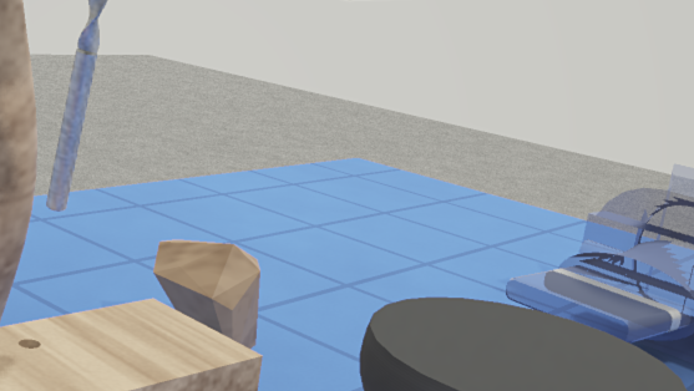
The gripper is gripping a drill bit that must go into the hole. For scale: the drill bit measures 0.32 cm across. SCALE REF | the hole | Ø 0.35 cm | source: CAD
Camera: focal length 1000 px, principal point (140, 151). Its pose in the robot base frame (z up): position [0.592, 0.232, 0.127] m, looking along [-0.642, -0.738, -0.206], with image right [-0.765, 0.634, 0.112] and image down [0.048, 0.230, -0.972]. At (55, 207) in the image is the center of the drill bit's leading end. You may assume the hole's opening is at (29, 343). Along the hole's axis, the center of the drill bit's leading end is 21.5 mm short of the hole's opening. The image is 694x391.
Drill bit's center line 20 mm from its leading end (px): (80, 84)
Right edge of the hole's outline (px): (40, 344)
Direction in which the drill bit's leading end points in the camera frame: [-0.21, 0.92, 0.33]
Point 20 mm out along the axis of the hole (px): (41, 219)
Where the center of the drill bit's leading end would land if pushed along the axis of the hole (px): (42, 339)
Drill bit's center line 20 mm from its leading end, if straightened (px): (68, 78)
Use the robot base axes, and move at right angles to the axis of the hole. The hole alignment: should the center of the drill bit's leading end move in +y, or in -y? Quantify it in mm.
+y, 0.4 mm
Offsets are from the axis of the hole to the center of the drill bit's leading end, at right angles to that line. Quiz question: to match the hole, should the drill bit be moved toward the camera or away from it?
Toward it
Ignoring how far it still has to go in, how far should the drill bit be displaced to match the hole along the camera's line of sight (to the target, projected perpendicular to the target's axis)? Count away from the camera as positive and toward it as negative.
-2.0 mm
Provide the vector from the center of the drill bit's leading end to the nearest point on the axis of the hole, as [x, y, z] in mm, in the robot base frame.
[2.7, 0.4, 0.0]
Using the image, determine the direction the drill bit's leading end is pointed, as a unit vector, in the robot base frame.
[-0.01, -0.16, -0.99]
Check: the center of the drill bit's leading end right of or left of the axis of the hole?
Right
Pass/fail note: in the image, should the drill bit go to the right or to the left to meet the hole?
To the left
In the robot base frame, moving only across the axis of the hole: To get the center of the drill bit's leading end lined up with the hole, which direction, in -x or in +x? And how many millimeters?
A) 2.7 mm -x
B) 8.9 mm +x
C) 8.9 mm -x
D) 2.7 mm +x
D
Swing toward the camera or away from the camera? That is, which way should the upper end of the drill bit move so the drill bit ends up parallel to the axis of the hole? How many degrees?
Away, 8°
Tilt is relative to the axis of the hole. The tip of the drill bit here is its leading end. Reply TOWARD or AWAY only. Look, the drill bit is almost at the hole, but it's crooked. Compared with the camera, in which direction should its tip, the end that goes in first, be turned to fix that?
TOWARD
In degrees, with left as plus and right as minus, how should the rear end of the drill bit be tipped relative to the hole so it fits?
+5°
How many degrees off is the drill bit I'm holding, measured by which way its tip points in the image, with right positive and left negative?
-5°
